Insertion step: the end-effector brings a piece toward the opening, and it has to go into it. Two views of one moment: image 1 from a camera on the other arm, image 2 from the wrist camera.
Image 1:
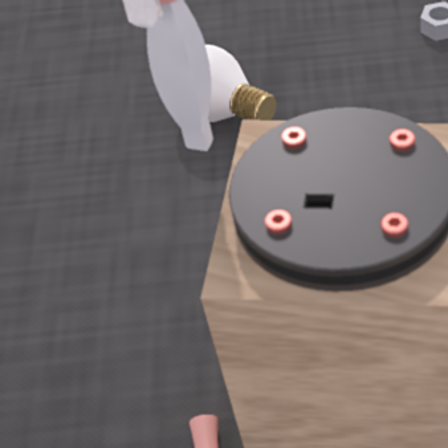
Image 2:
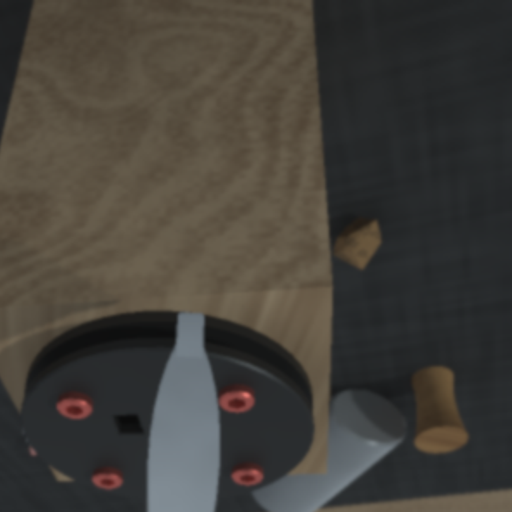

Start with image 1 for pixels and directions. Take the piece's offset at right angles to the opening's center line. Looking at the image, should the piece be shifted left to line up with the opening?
No
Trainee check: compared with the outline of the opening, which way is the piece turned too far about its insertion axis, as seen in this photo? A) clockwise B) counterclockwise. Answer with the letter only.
A
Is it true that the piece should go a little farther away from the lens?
No
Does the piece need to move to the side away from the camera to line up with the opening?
No
